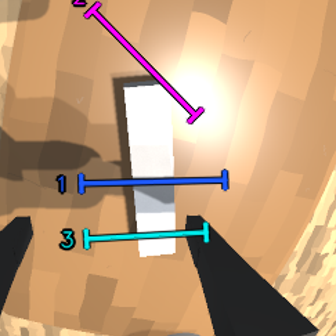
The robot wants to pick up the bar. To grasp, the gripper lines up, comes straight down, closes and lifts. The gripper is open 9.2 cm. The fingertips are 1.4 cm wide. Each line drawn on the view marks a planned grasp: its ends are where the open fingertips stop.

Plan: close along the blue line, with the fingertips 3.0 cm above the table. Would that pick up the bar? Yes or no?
No
